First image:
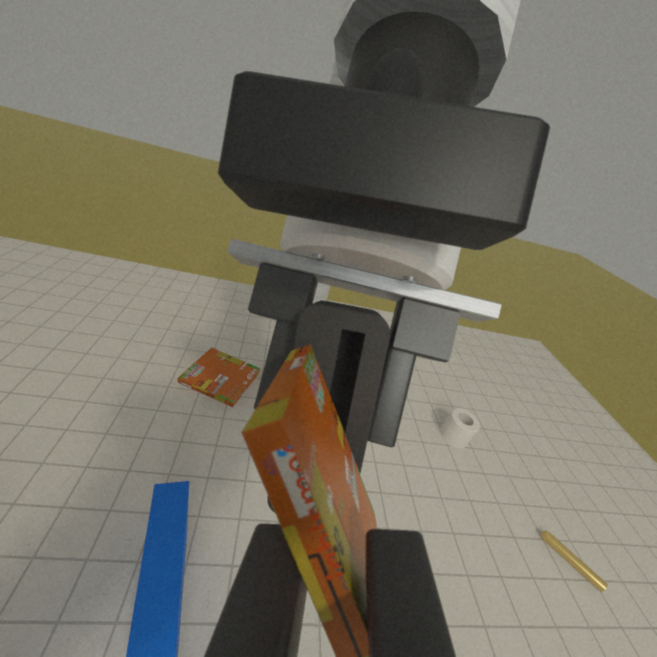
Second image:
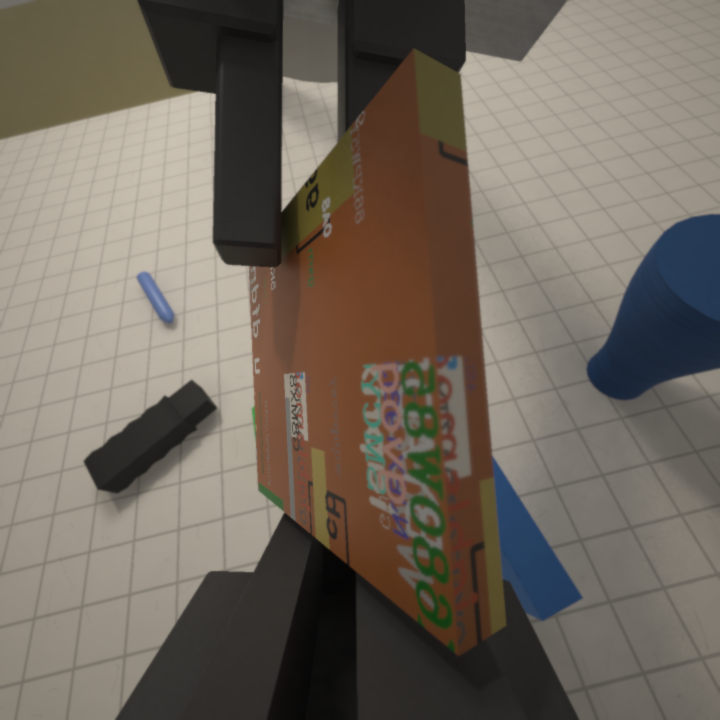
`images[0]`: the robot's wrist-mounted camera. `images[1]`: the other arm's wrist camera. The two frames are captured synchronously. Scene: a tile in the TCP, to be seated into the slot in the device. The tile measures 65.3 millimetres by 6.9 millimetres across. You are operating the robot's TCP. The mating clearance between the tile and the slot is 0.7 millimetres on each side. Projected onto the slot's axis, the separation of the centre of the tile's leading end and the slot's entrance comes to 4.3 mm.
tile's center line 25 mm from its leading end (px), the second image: (323, 388)
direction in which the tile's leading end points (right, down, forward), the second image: [0.06, 1.00, -0.06]
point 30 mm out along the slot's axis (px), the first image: (330, 466)
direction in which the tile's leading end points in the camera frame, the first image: [0.03, -0.13, 0.99]
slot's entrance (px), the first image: (335, 421)
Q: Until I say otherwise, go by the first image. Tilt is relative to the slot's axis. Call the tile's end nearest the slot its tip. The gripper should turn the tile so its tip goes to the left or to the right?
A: So the tip goes to the right.
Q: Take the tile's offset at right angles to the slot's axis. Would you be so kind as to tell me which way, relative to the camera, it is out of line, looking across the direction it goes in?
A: Away from the camera
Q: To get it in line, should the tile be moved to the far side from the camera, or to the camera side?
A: To the camera side, 2.8 mm.
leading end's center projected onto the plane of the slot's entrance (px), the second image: (331, 556)
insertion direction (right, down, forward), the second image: [0.01, 1.00, -0.06]
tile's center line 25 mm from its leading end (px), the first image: (334, 476)
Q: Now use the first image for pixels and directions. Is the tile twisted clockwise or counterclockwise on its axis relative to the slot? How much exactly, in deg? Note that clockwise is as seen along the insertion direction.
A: counterclockwise, 31°
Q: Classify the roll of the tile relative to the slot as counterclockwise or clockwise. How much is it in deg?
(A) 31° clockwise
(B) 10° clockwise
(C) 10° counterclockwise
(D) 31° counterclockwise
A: D
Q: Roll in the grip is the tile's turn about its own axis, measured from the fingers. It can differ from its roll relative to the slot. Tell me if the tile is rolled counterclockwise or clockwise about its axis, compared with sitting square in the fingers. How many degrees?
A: counterclockwise, 20°
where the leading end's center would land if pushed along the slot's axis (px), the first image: (334, 428)
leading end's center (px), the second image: (331, 531)
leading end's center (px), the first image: (334, 433)
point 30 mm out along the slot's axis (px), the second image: (330, 384)
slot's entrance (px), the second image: (330, 565)
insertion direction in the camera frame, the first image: [0.08, -0.12, 0.99]
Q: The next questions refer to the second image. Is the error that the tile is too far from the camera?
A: Yes
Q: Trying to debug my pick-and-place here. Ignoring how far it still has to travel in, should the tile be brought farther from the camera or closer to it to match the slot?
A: Closer
